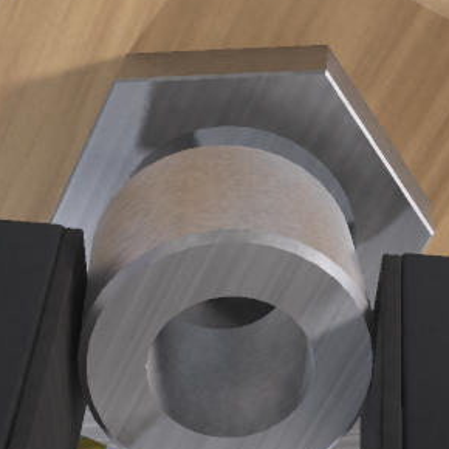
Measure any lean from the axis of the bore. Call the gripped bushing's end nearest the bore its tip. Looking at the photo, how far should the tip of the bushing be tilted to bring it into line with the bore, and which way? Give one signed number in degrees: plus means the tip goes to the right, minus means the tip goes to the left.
7°
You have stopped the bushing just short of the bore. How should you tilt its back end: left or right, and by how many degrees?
Left, 7°
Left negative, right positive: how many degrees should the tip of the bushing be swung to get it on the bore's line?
7°
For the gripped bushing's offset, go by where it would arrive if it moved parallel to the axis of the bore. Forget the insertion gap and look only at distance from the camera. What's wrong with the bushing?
Too close to the camera.
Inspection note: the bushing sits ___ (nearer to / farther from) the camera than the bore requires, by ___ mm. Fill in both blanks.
Nearer to, 2.3 mm
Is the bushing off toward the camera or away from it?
toward
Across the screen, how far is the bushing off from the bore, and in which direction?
0.8 mm to the left
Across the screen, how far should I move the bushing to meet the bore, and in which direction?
0.8 mm to the right
